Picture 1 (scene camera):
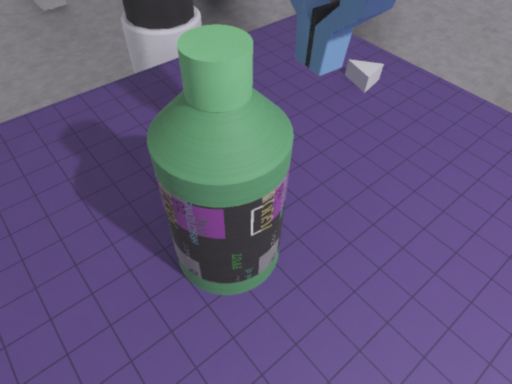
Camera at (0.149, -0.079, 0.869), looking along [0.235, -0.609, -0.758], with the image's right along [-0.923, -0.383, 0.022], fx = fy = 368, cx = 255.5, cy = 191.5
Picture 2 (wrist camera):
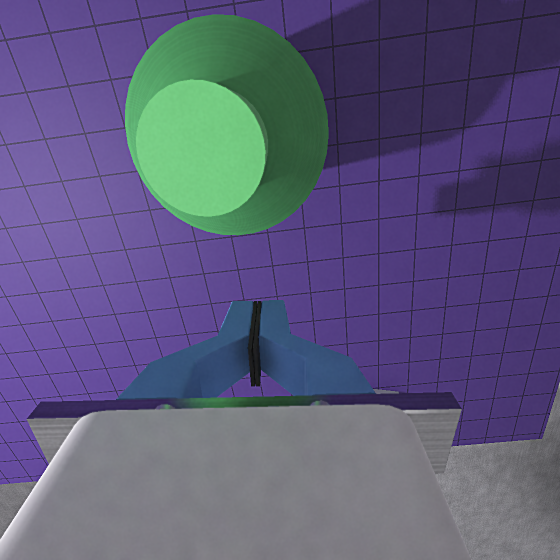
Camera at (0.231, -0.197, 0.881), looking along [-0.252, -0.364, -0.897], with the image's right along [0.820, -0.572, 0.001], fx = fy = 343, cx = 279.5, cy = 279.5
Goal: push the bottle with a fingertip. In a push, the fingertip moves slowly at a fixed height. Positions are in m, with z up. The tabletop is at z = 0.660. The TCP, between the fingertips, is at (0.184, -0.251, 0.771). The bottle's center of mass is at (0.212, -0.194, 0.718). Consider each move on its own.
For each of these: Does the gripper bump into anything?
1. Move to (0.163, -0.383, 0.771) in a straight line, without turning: No.
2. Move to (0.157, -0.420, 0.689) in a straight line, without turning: No.
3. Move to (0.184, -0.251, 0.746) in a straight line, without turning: No.
